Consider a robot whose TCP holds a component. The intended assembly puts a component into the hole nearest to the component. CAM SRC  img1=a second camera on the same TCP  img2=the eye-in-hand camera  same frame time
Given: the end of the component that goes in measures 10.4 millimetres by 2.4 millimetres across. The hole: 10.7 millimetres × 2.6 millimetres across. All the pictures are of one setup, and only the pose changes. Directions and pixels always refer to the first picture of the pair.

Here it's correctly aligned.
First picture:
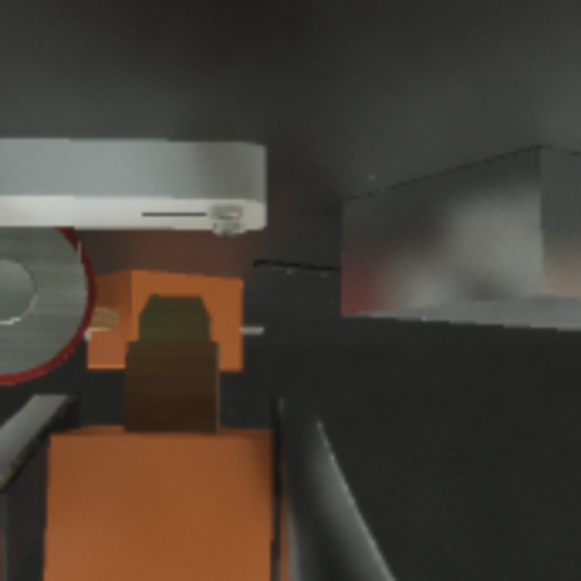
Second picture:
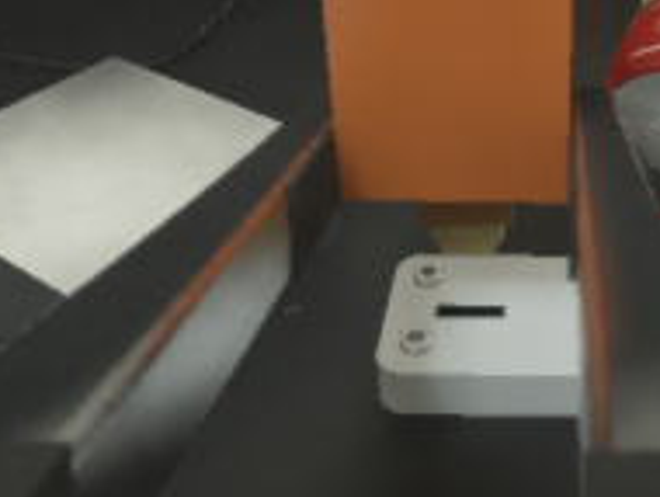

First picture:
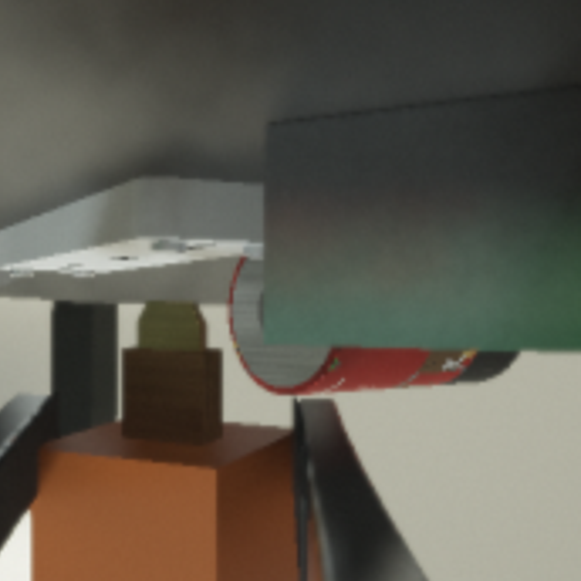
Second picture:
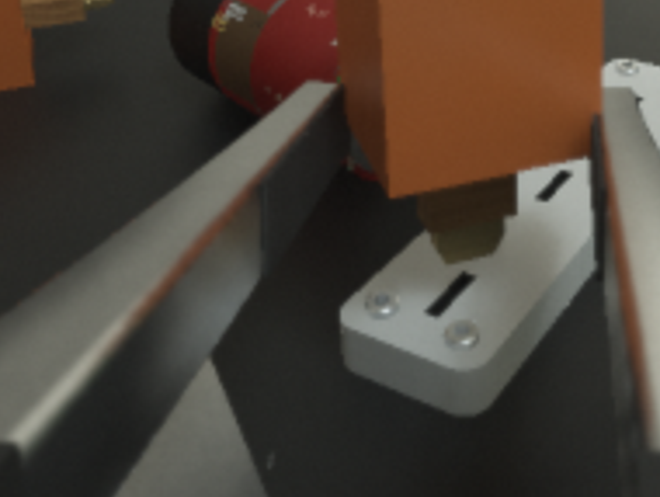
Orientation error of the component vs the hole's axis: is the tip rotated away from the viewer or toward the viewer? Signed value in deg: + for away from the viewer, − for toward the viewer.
-4.4
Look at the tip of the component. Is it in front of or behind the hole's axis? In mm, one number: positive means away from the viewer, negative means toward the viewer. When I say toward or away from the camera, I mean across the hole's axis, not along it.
-1.4
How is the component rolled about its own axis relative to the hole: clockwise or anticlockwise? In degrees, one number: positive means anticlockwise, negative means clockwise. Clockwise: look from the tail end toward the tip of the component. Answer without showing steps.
-38.7
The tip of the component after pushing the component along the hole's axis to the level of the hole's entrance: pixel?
[172, 246]
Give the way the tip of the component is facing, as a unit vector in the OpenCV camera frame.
[0.00, -1.00, -0.04]

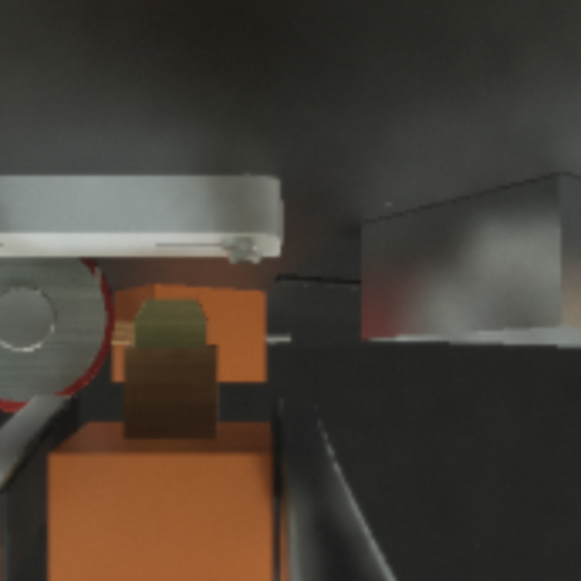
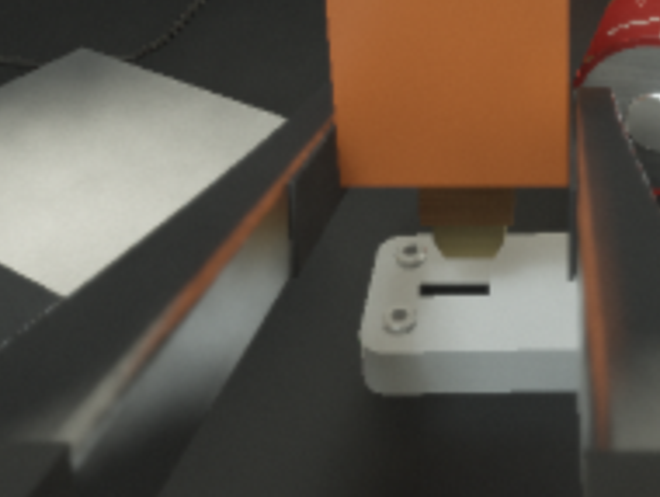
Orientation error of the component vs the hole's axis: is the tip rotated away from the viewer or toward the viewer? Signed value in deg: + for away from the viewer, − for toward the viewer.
-5.9
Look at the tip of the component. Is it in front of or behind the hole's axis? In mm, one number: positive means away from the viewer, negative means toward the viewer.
-1.5
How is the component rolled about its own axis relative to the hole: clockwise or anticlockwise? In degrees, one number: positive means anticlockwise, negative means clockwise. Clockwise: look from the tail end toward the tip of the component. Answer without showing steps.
-1.9
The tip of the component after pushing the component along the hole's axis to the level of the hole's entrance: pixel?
[172, 244]
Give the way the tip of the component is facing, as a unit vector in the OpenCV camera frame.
[0.00, -1.00, 0.00]

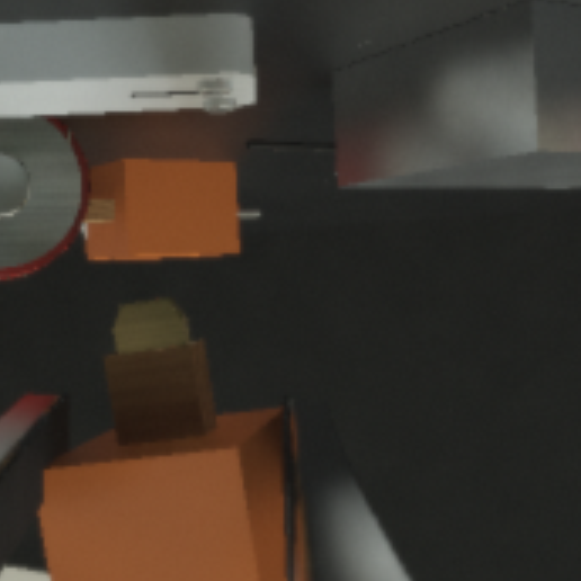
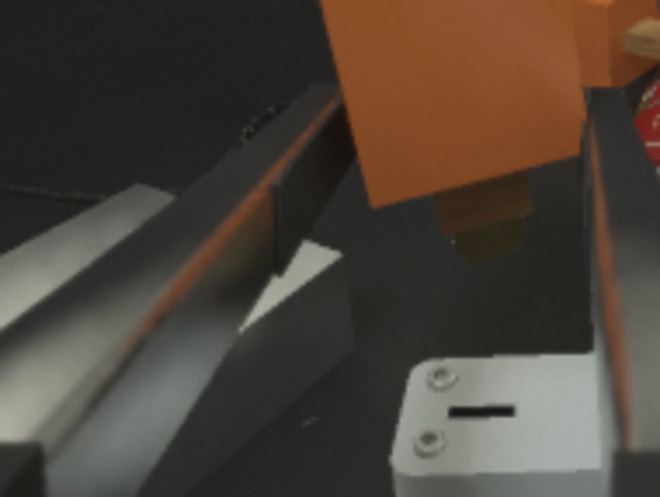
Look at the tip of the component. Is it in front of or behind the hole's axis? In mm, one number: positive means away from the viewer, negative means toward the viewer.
-1.9
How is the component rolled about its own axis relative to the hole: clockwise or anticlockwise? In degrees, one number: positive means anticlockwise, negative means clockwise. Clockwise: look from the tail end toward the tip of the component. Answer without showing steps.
14.1
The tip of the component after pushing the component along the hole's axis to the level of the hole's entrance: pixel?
[136, 92]
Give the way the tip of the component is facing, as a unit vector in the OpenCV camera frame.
[-0.16, -0.99, -0.02]
